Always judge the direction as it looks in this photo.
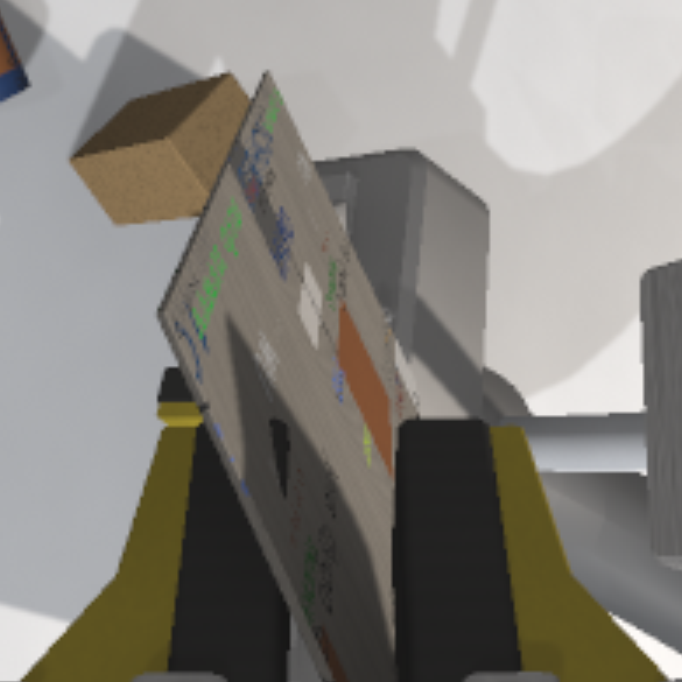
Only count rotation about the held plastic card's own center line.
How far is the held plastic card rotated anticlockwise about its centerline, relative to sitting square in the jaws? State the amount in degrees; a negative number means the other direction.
26
